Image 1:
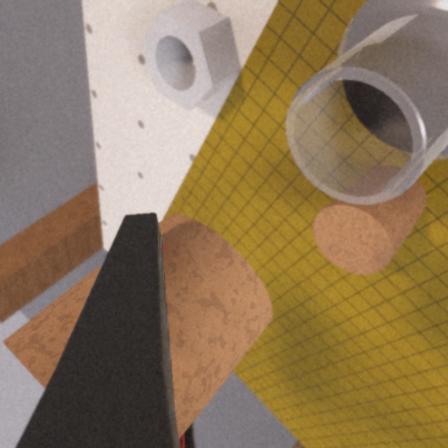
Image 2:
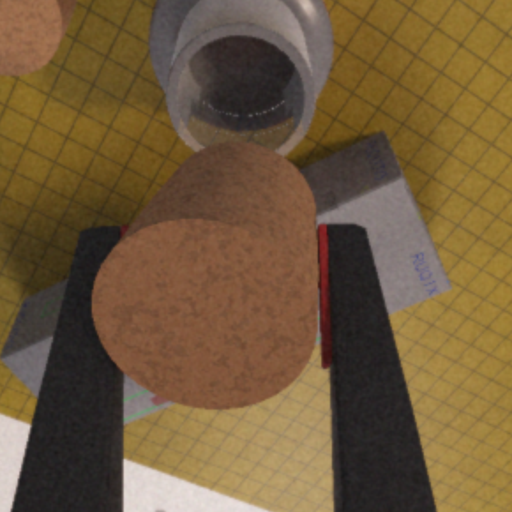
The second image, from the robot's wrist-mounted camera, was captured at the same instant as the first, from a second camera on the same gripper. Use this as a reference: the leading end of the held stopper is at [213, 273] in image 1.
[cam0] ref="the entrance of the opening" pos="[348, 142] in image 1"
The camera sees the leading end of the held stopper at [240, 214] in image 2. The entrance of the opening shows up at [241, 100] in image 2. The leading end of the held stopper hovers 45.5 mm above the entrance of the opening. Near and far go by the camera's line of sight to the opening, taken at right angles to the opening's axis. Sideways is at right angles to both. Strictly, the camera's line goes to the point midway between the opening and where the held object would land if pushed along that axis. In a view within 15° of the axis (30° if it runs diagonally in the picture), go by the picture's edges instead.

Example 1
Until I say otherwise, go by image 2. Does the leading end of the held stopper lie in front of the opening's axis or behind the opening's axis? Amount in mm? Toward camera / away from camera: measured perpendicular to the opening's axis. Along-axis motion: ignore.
Behind, 1.4 mm
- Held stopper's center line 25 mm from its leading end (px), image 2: [211, 300]
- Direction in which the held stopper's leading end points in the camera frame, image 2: [0.07, -0.53, 0.85]
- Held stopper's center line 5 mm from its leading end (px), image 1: [191, 293]
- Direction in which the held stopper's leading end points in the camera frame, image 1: [0.69, -0.64, 0.34]
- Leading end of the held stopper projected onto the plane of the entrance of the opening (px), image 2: [241, 106]
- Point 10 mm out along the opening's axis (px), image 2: [241, 118]

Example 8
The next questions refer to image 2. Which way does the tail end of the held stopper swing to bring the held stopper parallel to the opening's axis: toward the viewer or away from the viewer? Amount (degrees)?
Away, 3°

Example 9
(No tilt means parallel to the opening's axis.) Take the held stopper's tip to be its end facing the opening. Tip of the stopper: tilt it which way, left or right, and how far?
8° to the left

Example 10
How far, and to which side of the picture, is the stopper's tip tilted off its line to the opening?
8° to the right
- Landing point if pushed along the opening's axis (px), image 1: [354, 143]
